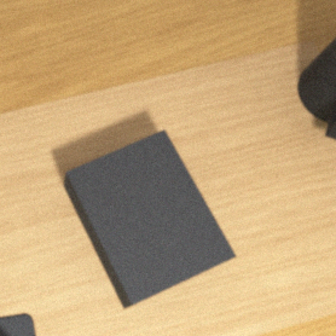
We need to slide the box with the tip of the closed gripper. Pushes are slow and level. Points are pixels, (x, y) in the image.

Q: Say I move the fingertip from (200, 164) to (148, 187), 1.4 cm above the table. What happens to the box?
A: It slides, and turns counterclockwise by about 15° (seen from above).
